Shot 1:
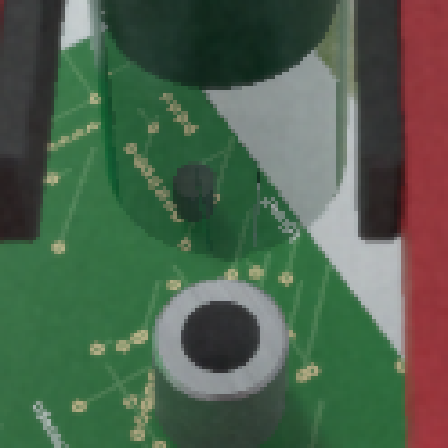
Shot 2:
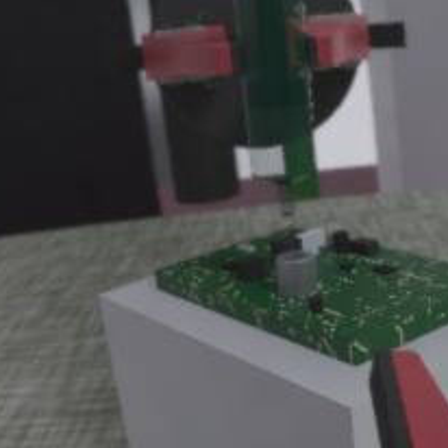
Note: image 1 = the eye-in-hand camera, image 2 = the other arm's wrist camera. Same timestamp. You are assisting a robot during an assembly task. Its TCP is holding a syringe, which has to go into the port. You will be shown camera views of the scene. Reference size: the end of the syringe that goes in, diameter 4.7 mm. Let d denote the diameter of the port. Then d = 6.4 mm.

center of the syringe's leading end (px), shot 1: [231, 239]
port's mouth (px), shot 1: [220, 336]
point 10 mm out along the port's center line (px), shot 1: [221, 268]
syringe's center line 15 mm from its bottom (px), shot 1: [225, 124]
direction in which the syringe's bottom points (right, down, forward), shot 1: [-0.02, 0.73, 0.68]
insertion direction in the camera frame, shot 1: [-0.05, 0.73, 0.68]
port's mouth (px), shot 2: [294, 256]
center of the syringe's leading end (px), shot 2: [287, 215]
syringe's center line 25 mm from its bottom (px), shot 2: [279, 122]
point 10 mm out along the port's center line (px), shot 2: [290, 220]
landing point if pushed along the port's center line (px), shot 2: [292, 257]
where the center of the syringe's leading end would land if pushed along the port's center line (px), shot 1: [229, 322]
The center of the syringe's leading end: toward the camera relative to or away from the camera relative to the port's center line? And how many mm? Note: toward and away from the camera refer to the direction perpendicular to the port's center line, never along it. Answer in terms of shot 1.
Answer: 1 mm away
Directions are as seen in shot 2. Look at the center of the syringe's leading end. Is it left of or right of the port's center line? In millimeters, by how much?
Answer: 1 mm left
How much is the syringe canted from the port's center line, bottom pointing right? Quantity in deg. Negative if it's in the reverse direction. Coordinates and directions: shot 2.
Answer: -2
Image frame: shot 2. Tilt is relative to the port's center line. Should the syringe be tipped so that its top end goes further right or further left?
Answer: left
